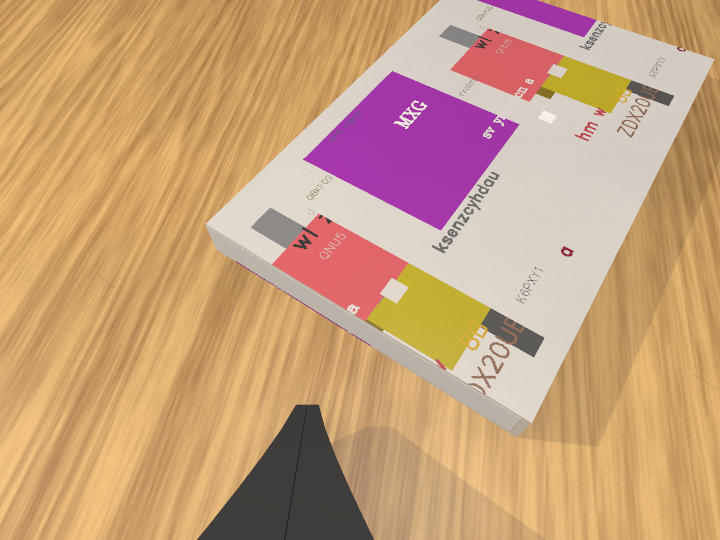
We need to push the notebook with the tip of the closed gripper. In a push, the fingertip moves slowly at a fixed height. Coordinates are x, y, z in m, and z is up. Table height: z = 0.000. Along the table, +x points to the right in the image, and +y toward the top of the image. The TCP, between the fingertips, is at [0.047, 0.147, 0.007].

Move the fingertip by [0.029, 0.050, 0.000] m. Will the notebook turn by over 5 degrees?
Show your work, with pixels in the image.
The push goes from [308, 421] to [426, 234].
In the image, it goes mostly up.
The center of mass is at [484, 147].
The push's line passes through the center of mass.
Pushing up, through the center of mass, slides it with almost no turn.
Answer: No.
